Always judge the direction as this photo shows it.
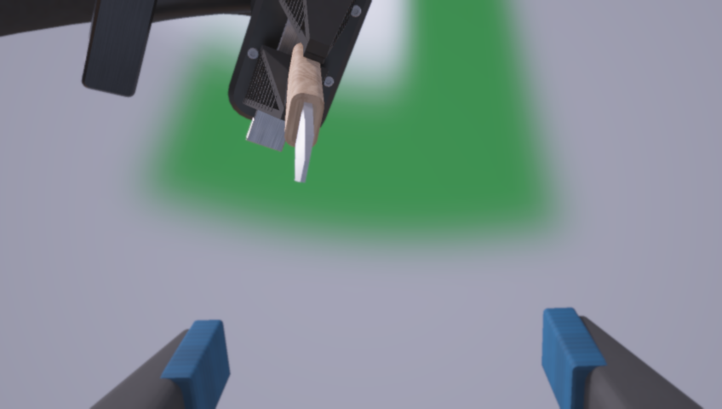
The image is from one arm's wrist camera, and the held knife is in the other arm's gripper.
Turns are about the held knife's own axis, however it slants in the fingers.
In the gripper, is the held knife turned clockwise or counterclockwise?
Counterclockwise

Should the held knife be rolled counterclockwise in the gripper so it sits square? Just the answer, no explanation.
No
